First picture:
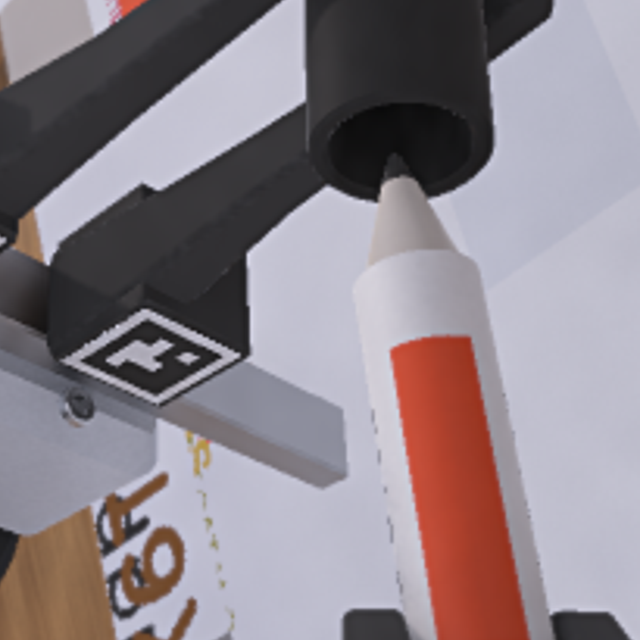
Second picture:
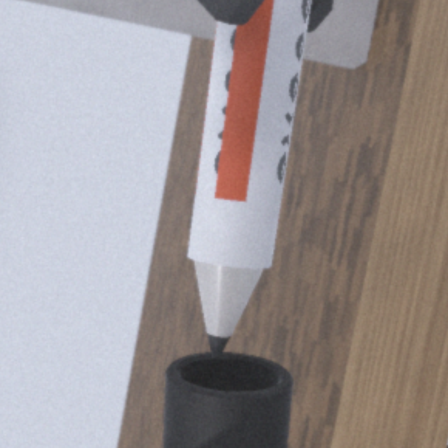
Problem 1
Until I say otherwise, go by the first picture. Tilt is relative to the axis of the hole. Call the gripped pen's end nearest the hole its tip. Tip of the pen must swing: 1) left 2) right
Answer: 2
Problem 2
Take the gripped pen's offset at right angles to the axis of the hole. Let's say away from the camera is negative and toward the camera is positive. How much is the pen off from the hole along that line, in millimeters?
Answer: +1.7 mm
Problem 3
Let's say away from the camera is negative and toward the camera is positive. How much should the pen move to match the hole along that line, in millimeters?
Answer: -1.7 mm
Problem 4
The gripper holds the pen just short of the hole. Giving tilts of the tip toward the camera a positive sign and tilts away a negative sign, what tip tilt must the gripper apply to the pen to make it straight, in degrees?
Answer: -2°
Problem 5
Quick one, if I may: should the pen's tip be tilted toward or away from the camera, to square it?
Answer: Away
